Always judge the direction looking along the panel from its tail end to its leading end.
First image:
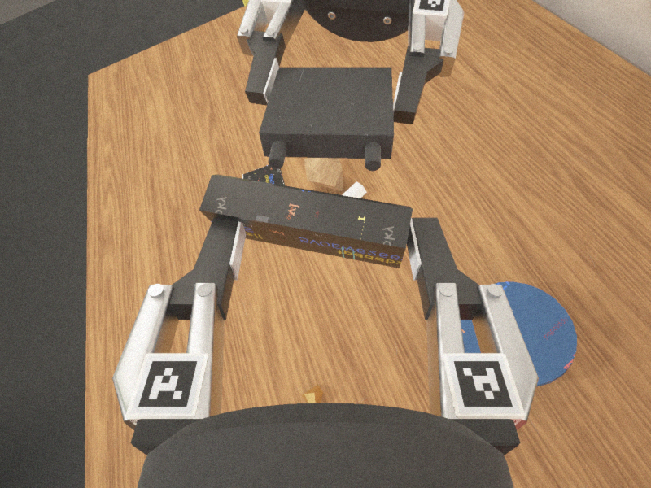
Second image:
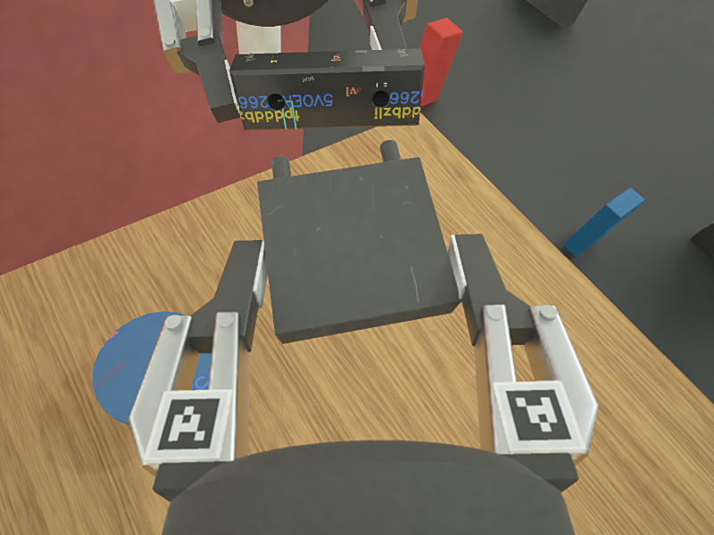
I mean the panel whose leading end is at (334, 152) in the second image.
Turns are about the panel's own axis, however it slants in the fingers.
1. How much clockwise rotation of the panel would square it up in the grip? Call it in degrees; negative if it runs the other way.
-2

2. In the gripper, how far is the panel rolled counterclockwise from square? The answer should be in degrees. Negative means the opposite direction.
-2
